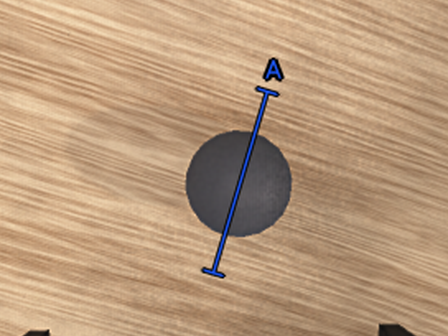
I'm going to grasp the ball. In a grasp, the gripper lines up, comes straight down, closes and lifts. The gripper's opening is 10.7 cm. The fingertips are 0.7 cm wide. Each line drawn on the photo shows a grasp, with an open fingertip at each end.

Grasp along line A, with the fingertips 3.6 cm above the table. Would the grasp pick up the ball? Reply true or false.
true
